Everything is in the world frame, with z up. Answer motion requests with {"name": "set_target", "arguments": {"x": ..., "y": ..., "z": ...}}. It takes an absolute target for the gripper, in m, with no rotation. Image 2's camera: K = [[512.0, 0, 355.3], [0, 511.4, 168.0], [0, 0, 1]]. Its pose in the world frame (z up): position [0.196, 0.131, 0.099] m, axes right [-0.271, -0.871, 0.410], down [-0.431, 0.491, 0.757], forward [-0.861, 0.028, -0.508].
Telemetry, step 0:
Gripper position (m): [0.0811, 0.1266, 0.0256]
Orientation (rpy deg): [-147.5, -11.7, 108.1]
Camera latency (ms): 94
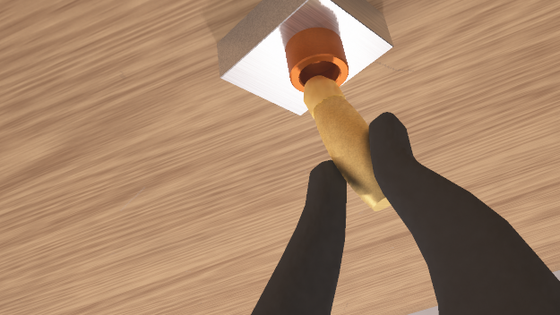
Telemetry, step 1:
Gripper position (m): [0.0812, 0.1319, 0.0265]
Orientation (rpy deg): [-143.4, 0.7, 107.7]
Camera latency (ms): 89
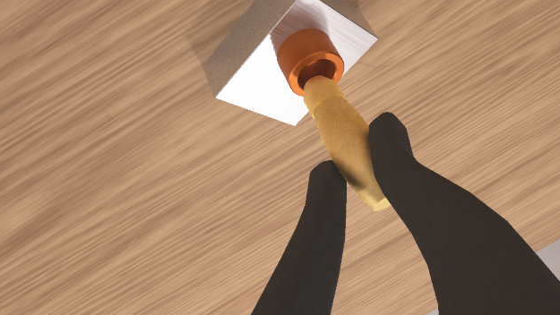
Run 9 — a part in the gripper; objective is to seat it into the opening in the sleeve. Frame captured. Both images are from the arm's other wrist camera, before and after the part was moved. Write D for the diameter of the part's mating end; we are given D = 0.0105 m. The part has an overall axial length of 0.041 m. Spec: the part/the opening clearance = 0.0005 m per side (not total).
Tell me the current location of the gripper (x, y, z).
[0.0812, 0.1319, 0.0265]
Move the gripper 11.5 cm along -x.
{"name": "set_target", "arguments": {"x": -0.0338, "y": 0.1319, "z": 0.0265}}
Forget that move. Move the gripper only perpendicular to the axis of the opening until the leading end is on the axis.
{"name": "set_target", "arguments": {"x": 0.0802, "y": 0.1301, "z": 0.0265}}
